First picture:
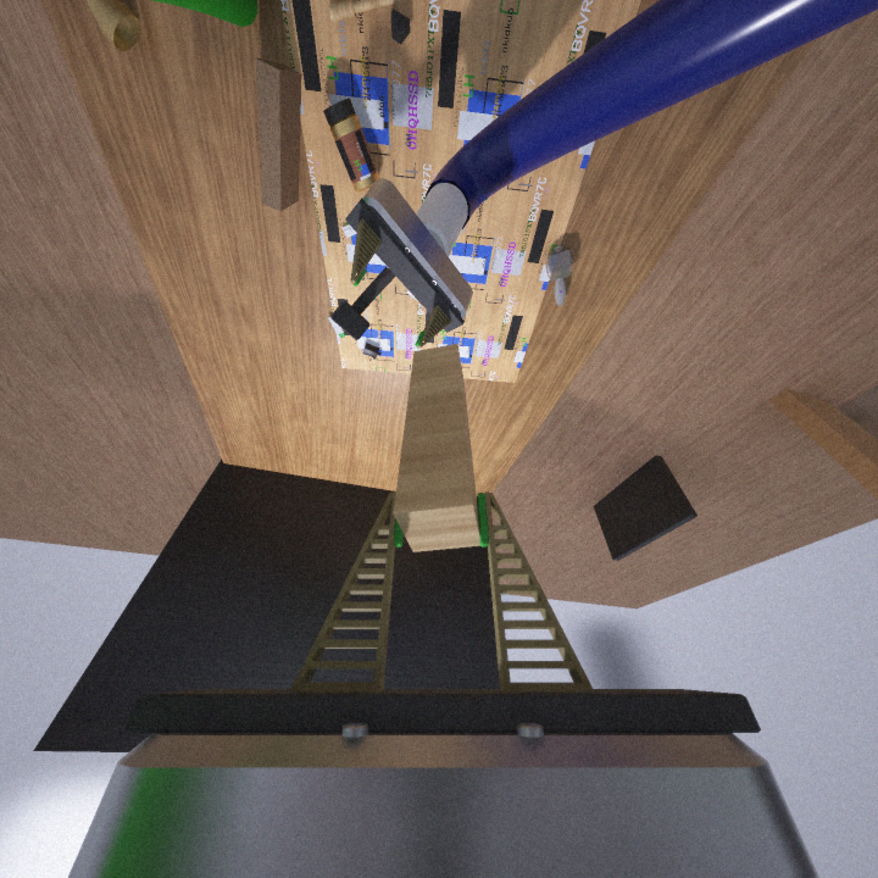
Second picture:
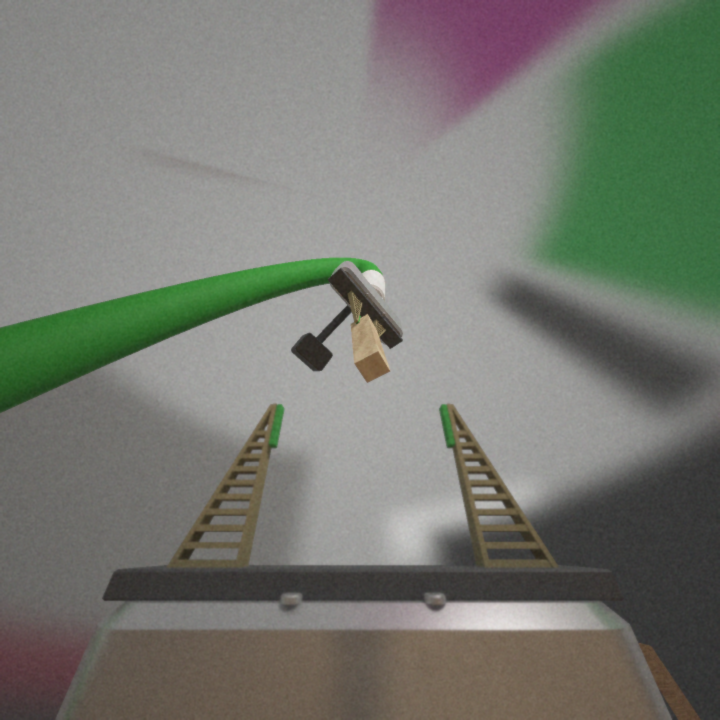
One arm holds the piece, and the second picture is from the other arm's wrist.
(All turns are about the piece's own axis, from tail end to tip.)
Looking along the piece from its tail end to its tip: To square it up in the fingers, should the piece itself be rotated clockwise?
yes

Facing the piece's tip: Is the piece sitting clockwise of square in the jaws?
yes

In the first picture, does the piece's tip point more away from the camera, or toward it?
away

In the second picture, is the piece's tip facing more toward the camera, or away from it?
toward

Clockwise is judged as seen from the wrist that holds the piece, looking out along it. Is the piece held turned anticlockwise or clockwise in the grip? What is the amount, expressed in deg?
11 deg anticlockwise

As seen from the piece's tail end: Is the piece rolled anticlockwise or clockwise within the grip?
anticlockwise
